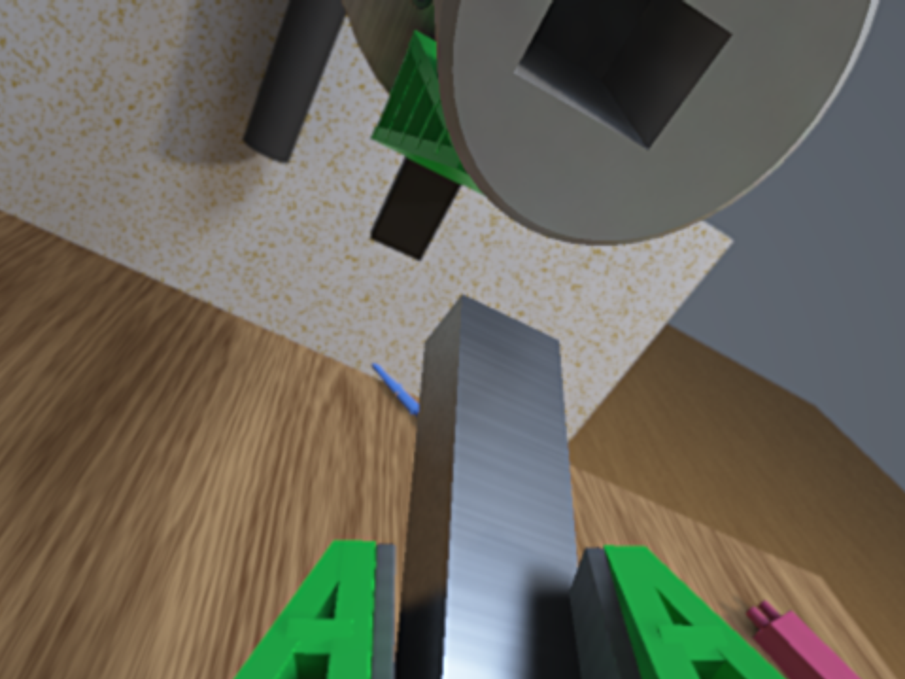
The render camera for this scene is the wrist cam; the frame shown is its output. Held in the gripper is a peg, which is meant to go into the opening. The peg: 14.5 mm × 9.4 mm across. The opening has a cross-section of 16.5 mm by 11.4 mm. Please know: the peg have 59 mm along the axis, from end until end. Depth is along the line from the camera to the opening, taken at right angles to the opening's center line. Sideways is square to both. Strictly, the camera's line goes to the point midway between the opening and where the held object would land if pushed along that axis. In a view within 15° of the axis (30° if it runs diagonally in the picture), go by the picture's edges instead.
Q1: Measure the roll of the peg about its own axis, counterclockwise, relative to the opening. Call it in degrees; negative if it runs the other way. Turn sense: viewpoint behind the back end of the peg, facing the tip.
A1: -2

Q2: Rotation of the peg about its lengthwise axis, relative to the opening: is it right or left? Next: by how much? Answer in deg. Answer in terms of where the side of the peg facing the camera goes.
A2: 2° right

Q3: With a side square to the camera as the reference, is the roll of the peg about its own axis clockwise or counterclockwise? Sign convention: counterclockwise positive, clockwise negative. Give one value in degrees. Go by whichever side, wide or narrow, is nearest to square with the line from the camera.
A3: -33

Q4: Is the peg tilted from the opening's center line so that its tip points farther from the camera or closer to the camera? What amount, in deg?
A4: 7° closer

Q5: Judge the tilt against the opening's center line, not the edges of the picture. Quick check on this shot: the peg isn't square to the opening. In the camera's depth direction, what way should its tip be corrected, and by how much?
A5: Away from the camera, 7°

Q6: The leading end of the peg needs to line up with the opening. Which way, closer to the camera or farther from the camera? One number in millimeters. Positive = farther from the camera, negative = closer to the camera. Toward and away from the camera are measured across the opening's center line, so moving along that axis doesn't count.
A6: -25

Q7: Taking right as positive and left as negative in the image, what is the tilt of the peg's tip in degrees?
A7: 7°

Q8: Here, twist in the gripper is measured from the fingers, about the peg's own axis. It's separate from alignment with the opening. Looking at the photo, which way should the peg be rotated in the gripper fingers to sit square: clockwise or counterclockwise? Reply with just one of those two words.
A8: counterclockwise

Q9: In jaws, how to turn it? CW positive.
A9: -26°

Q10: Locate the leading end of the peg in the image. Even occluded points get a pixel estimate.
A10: (491, 335)

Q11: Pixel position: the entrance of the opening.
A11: (620, 53)

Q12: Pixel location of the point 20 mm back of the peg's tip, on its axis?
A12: (490, 461)

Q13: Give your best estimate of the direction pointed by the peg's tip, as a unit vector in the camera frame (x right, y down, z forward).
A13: [0.09, -0.81, 0.57]

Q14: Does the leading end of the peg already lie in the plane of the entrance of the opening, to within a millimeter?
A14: Yes

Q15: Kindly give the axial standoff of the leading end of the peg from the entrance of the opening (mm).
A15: 1

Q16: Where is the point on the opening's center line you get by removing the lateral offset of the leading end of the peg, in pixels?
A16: (622, 56)

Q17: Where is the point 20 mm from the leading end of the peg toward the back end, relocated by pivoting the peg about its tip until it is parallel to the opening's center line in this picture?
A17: (505, 444)

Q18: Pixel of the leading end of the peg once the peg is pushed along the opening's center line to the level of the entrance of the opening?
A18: (490, 331)

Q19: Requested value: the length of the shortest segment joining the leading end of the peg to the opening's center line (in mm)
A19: 33
